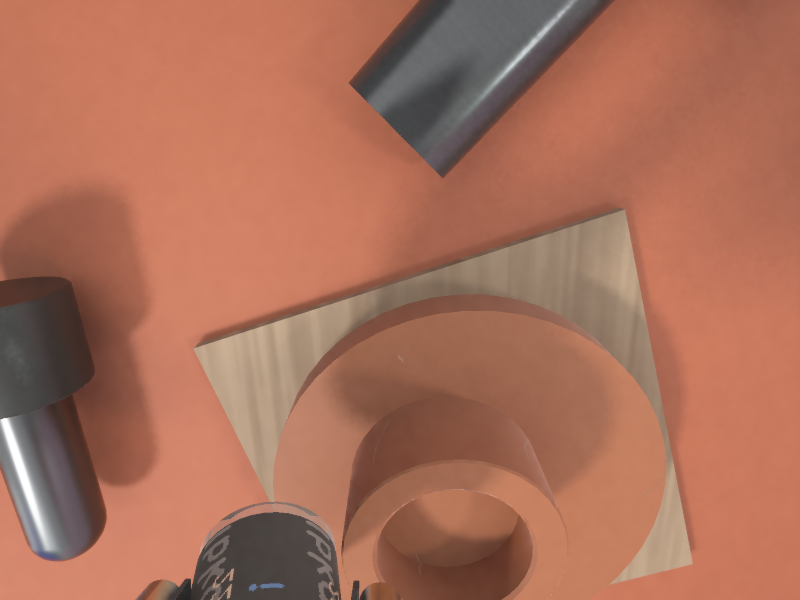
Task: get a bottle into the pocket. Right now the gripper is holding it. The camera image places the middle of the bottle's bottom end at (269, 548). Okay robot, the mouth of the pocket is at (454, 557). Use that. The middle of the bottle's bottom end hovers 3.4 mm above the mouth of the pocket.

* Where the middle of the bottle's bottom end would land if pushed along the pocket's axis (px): (273, 534)
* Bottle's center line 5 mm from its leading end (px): (268, 571)
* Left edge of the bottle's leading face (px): (212, 553)

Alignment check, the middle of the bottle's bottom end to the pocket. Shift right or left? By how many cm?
Right, 3.4 cm
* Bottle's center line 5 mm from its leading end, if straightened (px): (262, 572)

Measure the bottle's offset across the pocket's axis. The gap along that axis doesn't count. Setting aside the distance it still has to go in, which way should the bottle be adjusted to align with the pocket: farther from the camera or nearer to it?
Farther

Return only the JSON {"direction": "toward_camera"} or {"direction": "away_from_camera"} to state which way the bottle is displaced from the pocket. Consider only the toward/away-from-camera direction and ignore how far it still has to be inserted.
{"direction": "toward_camera"}

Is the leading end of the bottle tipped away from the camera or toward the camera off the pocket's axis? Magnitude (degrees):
Away, 1.5°

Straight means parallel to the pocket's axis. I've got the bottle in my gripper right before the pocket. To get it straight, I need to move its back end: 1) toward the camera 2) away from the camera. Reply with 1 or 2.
2
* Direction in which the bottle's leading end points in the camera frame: [-0.19, -0.30, 0.93]
